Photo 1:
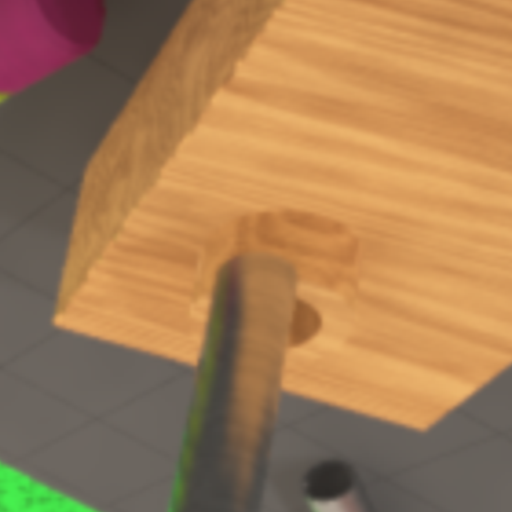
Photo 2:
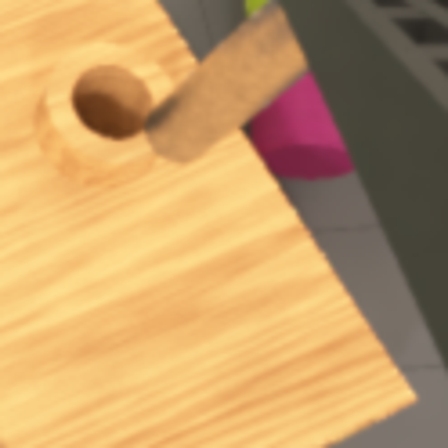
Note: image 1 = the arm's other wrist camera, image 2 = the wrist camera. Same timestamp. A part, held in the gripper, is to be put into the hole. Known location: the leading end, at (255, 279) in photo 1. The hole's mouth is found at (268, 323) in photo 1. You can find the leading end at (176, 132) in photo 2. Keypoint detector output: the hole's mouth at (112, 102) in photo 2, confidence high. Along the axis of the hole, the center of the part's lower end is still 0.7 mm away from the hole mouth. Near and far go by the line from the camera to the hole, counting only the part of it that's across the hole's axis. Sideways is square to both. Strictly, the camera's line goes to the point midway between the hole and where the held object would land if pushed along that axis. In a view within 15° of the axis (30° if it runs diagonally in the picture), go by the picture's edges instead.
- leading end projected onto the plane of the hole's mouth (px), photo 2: (175, 134)
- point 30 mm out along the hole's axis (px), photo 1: (240, 505)
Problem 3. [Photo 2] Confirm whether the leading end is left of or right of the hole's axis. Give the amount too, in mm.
9.0 mm right
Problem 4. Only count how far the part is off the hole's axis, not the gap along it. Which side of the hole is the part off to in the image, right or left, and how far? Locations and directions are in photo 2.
Right, 9.0 mm
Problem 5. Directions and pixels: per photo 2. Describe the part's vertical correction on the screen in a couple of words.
Move it up
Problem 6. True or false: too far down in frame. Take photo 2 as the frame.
True
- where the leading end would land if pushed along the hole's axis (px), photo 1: (256, 275)
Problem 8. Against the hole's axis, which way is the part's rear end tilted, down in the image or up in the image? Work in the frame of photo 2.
down
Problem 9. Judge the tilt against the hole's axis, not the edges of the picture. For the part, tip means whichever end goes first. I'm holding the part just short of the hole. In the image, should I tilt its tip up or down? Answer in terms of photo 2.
Down
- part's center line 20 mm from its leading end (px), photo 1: (235, 392)
